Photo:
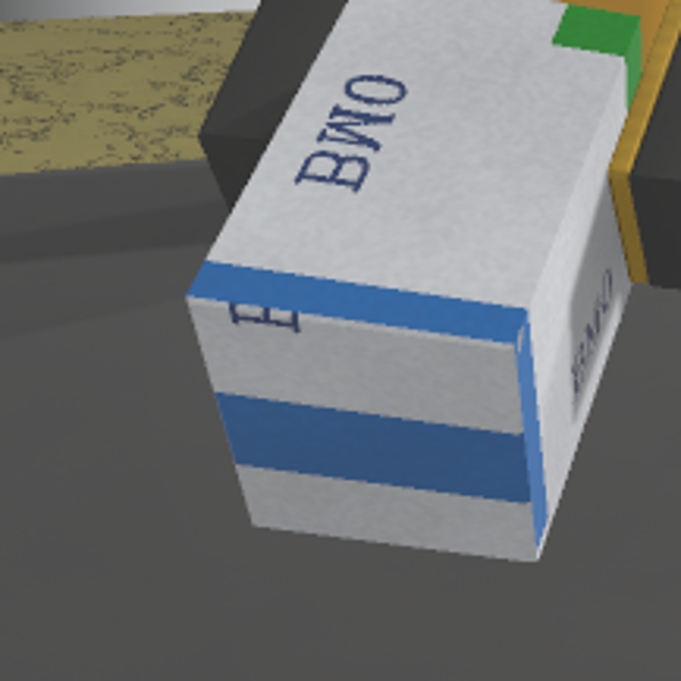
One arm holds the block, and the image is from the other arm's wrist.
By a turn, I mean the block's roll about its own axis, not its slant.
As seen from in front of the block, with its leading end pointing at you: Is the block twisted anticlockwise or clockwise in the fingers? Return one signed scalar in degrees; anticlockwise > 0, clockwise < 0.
-6
